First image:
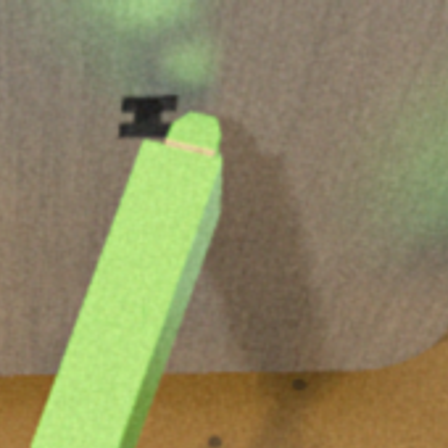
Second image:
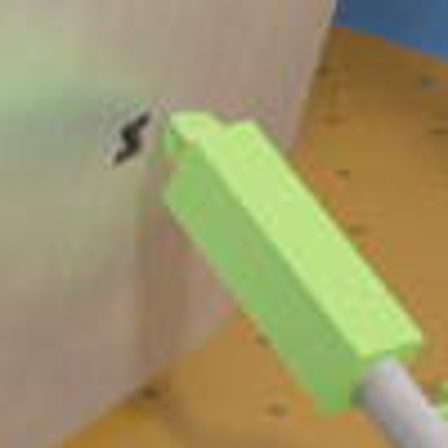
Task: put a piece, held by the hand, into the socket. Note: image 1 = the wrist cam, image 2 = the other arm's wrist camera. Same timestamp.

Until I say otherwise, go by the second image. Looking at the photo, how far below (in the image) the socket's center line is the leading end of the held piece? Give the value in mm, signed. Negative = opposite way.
-4

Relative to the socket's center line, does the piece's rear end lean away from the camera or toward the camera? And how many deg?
Toward, 10°

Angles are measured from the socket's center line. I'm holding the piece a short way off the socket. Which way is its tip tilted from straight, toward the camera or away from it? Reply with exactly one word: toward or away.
away

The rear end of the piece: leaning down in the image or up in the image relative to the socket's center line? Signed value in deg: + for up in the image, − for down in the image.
-24

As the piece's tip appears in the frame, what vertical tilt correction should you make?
Tip tilted down

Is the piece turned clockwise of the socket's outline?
No.

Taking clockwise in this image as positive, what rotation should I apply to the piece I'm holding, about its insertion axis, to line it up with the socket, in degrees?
+7°

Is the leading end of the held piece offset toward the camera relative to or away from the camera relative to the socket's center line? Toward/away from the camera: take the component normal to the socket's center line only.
Away

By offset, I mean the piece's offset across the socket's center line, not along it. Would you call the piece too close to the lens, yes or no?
No
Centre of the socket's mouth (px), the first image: (147, 117)
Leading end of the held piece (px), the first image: (203, 122)
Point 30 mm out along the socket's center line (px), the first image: (163, 358)
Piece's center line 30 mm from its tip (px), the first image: (107, 387)
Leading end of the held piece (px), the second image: (176, 121)
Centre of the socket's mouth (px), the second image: (131, 139)
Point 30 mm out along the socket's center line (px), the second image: (368, 250)
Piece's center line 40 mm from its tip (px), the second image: (375, 379)
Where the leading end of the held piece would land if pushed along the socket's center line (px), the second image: (160, 114)
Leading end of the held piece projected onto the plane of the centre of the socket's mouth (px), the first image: (202, 107)
